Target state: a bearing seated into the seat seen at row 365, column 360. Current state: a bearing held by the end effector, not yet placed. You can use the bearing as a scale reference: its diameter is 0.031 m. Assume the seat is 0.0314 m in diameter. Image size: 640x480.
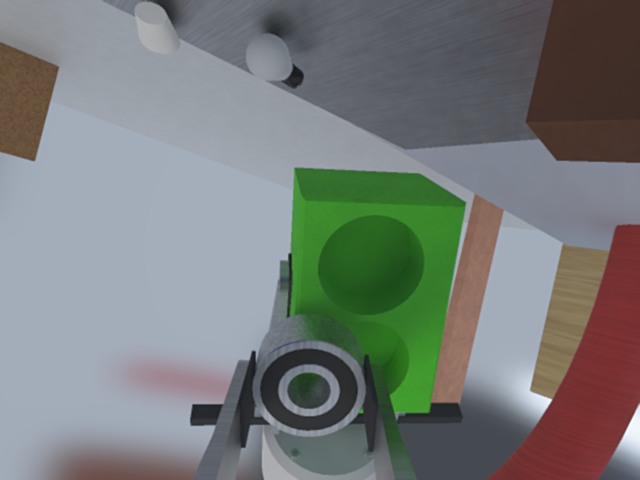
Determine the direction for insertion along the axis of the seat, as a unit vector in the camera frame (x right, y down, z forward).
[-0.09, -0.34, 0.94]
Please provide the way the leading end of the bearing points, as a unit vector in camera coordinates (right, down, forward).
[0.01, -0.33, 0.94]
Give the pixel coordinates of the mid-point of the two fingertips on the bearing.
(309, 374)
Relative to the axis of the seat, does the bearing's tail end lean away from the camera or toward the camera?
toward
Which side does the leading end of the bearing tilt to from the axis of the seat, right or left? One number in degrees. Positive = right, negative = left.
5
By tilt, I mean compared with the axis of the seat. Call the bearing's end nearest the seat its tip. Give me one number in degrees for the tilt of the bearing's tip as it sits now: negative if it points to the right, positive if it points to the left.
-5°
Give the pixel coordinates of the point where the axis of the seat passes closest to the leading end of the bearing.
(363, 373)
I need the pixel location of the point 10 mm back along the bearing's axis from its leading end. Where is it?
(309, 379)
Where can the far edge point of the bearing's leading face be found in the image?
(320, 401)
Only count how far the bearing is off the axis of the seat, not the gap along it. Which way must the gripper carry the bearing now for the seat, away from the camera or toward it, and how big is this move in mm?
Away from the camera, 9 mm.
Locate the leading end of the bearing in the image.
(310, 359)
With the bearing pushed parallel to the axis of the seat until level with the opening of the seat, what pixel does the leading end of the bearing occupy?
(308, 352)
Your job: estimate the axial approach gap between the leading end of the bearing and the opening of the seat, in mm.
4
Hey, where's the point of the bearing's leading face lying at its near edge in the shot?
(299, 314)
